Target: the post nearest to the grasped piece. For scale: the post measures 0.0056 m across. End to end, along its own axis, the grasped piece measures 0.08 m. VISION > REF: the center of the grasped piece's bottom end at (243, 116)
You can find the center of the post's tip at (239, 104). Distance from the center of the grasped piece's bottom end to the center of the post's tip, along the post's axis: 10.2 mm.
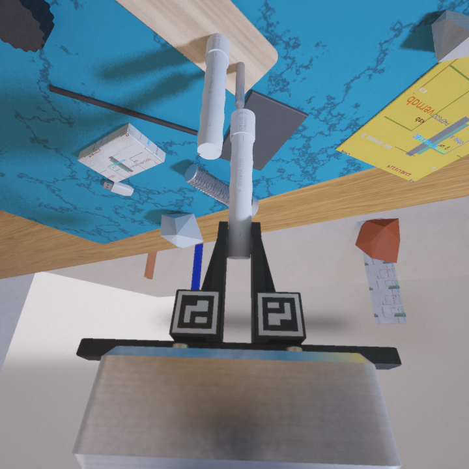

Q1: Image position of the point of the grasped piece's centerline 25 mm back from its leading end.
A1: (241, 156)
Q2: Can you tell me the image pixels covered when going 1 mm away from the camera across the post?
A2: 1.5
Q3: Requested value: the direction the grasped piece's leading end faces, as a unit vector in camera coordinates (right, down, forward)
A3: [0.03, -0.97, 0.24]
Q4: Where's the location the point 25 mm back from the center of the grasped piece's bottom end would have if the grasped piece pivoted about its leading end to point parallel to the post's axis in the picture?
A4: (242, 151)
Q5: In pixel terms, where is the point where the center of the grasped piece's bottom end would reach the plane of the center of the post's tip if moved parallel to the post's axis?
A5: (243, 104)
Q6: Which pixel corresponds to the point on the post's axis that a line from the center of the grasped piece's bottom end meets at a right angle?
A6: (239, 117)
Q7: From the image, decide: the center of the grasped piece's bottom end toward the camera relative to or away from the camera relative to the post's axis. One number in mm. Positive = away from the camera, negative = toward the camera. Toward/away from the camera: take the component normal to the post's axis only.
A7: -0.6
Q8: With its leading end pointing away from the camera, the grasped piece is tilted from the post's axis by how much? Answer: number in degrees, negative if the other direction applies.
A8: -10
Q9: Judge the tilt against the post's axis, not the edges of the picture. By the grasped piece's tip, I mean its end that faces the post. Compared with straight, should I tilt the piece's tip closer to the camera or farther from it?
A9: Farther from the camera.
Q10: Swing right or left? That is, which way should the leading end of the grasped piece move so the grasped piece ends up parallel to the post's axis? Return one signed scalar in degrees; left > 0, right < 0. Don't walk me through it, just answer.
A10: 0
